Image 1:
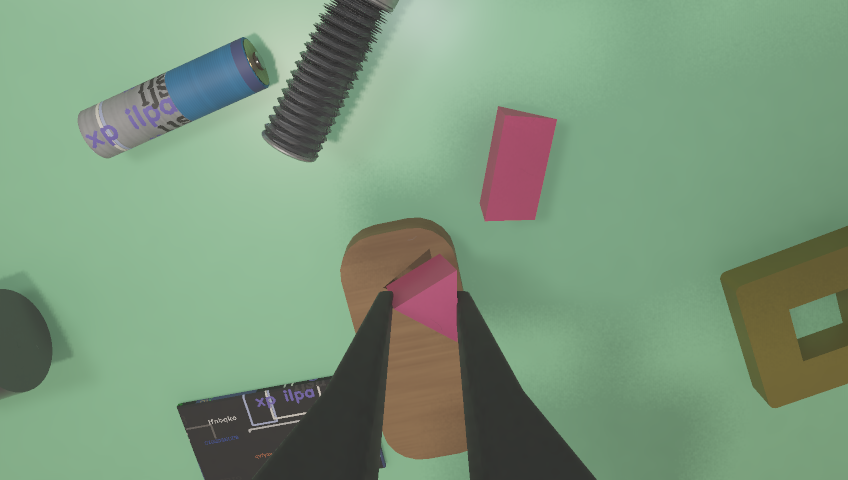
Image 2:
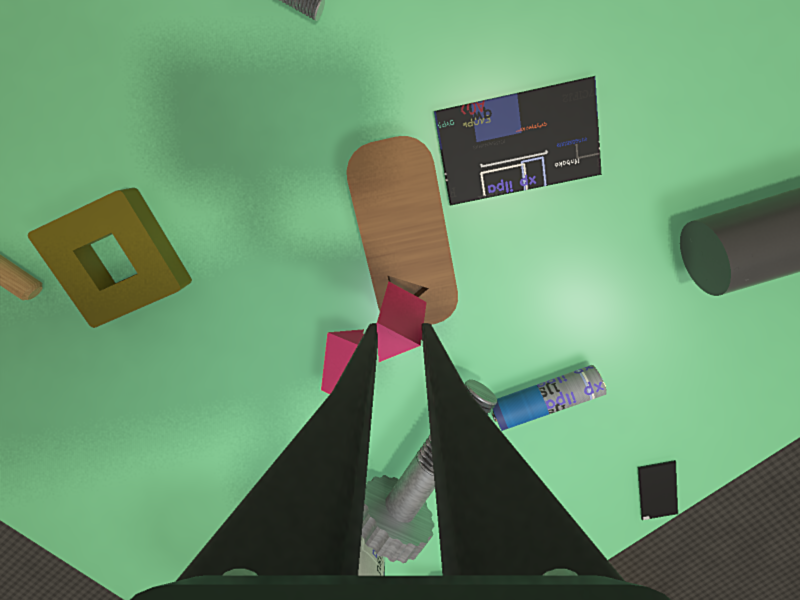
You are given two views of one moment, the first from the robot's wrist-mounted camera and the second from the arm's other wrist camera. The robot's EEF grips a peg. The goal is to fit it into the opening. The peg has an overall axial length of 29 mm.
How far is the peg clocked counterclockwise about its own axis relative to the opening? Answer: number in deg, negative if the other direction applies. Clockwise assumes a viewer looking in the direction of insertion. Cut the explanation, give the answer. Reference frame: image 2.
-12
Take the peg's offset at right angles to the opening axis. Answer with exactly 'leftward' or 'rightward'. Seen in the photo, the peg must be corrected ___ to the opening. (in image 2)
rightward
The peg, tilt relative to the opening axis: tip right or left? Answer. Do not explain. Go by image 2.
Right
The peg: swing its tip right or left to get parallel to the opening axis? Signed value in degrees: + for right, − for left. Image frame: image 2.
-7
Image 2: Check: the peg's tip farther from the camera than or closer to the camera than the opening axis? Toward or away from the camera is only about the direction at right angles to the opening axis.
Farther
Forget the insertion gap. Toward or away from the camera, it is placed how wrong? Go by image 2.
Too far away from the camera
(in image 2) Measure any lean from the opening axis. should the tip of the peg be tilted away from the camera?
yes
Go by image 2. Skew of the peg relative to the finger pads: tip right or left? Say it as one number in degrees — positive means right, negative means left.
7
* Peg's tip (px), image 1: (422, 285)
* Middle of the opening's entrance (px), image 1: (418, 280)
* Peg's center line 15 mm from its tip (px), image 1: (428, 295)
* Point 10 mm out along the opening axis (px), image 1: (417, 294)
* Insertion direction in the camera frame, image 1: [0.00, -0.33, 0.94]
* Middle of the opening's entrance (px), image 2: (404, 293)
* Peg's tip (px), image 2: (401, 300)
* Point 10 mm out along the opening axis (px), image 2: (404, 301)
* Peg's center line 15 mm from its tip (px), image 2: (396, 321)
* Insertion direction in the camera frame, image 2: [0.00, -0.31, 0.95]
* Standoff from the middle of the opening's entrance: 5.9 mm
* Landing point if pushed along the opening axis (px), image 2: (401, 296)
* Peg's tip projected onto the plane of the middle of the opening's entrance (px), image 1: (422, 277)
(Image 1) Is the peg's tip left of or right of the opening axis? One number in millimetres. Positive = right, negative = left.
1.2
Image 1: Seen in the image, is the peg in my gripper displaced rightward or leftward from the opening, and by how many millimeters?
Rightward, 1.2 mm
